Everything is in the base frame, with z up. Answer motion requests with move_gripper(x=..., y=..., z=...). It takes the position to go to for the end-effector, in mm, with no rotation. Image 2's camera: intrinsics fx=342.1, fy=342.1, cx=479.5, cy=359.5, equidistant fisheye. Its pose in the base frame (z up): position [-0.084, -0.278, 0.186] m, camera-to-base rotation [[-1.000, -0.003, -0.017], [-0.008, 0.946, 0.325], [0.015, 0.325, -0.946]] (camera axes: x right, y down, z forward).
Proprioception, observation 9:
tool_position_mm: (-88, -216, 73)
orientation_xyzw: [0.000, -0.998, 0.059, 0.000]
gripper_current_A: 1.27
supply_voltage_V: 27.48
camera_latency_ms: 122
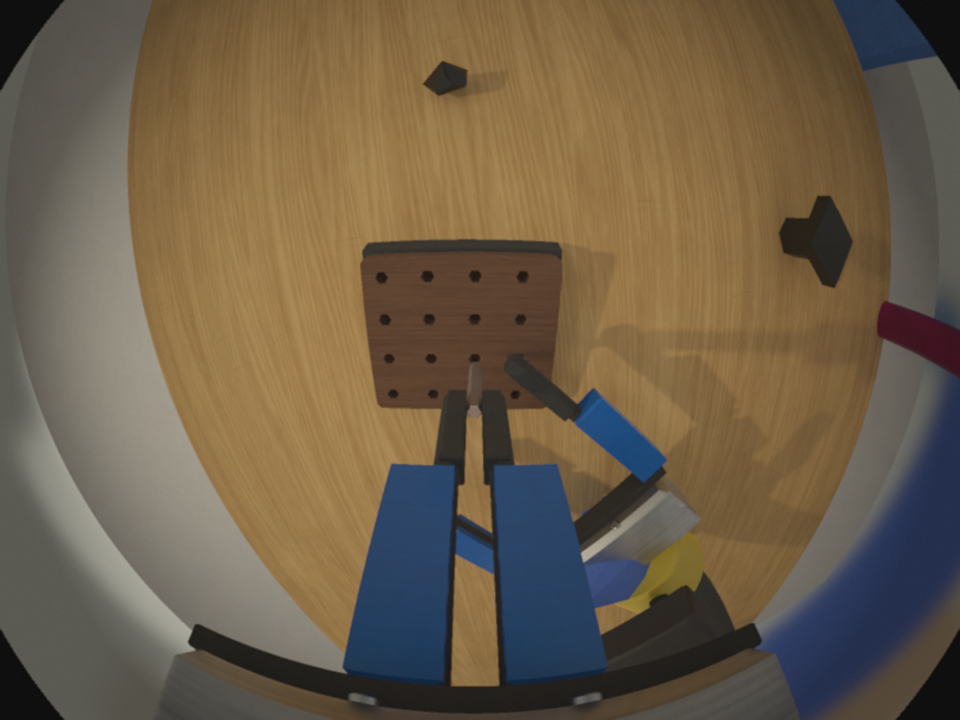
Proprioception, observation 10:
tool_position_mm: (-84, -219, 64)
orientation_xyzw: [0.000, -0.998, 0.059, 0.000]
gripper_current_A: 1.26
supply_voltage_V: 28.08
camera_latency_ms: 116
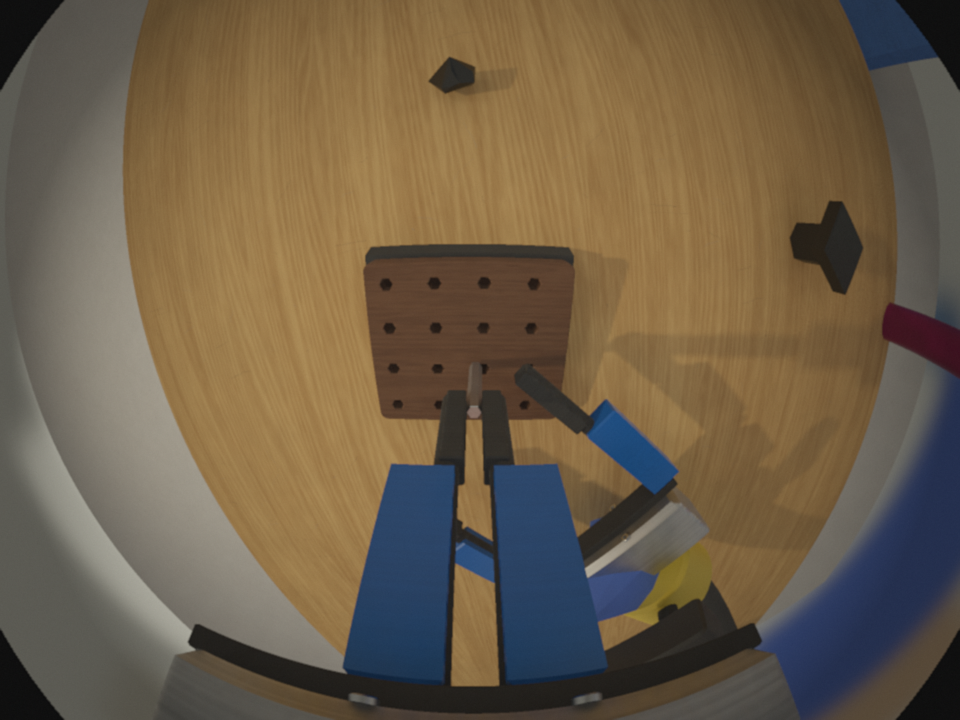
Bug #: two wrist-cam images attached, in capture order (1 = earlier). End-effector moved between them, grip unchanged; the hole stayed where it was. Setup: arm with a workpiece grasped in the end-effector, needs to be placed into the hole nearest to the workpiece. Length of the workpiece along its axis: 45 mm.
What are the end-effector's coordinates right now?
(-84, -219, 64)
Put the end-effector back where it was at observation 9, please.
move_gripper(x=-88, y=-216, z=73)
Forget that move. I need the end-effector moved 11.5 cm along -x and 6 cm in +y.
move_gripper(x=-199, y=-159, z=64)
